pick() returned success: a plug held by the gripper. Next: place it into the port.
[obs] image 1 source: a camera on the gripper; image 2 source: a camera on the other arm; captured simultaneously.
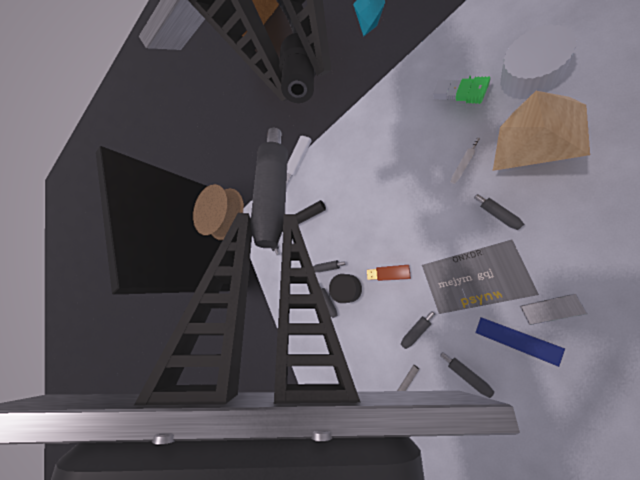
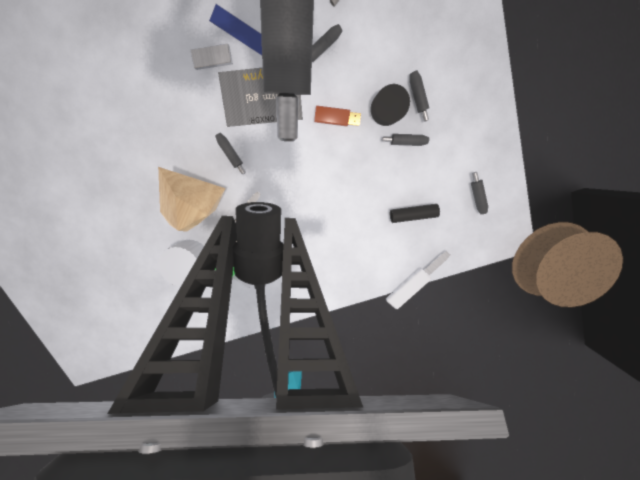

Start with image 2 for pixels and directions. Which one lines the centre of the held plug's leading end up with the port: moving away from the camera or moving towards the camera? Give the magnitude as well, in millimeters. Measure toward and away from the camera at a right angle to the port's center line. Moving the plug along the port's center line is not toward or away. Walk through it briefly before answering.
Image 2: tip at (287, 140), port at (258, 208)
Image 1: tip at (274, 131), port at (297, 89)
Let g be the gap along the axis, d the offset away from image 2's camera, and s the offset to the right in image 2
s ≈ 8.0 mm
In image 2 it looks 18.2 mm out along the axis: 0.95 g + 0.32 d - 0.02 s = 18.2
In image 1 it looks -8.6 mm across the axis (right is positive): 0.74 d - 0.67 s = -8.6
Solving: g = 20.8 mm, d = -4.4 mm
Final answer: Away, 4.4 mm

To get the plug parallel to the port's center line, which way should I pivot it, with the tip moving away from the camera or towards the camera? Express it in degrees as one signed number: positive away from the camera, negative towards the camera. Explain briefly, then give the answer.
Tip at (287, 140)
20 mm back along its center line: (287, 49)
If it were straight, that would be at (290, 50)
The difference has a component of 0.6 px towards the camera
At about 1.03 px/mm, that's 0.6 / 1.03 = 0.6 mm
Its back end leans asin(0.6 / 20) = 2° that way, so its tip points away from the camera
Final answer: -2

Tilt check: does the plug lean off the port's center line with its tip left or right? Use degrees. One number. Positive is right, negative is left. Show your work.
Tip at (287, 140)
20 mm back along its center line: (287, 49)
If it were straight, that would be at (290, 50)
The difference has a component of 3.3 px left
At about 4.32 px/mm, that's 3.3 / 4.32 = 0.8 mm
Its back end leans asin(0.8 / 20) = 2° that way, so its tip points right
Final answer: 2
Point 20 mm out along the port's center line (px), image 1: (296, 125)
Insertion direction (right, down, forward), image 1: [0.01, -0.94, 0.35]
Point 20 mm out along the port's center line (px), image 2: (257, 140)
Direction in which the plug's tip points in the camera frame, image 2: [-0.04, 0.89, 0.46]
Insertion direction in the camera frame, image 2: [-0.08, 0.90, 0.42]
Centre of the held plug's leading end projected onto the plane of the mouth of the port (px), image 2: (285, 214)
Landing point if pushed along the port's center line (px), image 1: (277, 93)
